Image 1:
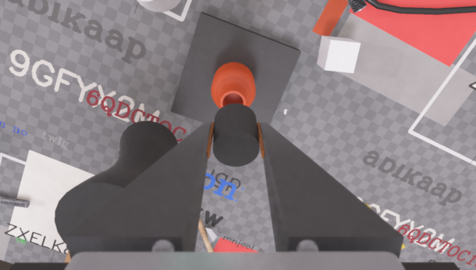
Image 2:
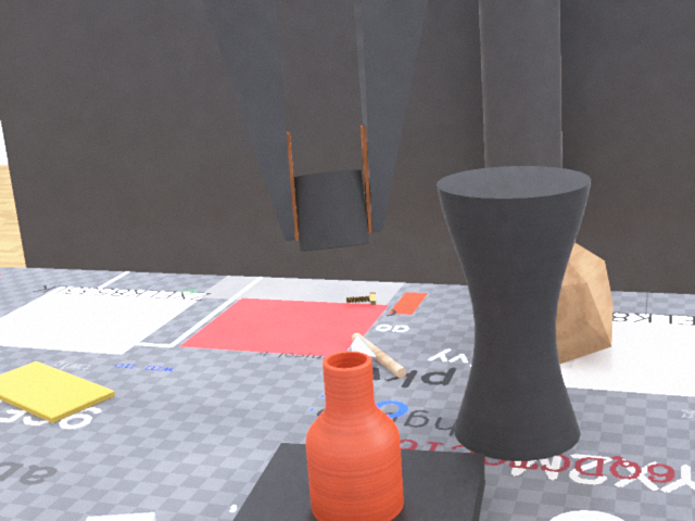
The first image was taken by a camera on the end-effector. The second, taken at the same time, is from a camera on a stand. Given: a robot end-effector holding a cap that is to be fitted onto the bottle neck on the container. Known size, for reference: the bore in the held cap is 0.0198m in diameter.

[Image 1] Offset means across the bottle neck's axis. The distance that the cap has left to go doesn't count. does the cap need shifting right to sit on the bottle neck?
no
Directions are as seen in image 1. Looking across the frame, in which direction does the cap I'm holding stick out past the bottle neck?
To the right.
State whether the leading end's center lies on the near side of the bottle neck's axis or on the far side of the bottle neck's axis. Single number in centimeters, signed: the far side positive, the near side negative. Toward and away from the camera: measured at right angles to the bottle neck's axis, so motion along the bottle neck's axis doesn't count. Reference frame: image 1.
-0.33
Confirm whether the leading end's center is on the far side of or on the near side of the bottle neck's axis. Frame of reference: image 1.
Near side
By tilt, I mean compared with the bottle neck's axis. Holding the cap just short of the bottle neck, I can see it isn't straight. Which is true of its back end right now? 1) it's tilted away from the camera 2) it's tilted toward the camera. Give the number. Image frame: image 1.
1
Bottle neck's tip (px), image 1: [233, 103]
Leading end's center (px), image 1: [235, 120]
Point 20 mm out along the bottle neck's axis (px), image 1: [232, 112]
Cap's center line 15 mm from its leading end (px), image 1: [235, 136]
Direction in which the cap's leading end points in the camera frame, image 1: [-0.02, -0.61, 0.79]
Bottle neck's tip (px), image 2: [346, 360]
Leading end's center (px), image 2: [335, 247]
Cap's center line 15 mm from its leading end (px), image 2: [330, 204]
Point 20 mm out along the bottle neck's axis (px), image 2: [343, 308]
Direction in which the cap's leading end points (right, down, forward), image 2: [0.11, 0.99, 0.04]
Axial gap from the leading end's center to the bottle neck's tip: 4.39 cm
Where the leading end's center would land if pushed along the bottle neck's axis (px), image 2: [343, 364]
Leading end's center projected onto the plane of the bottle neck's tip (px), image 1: [235, 98]
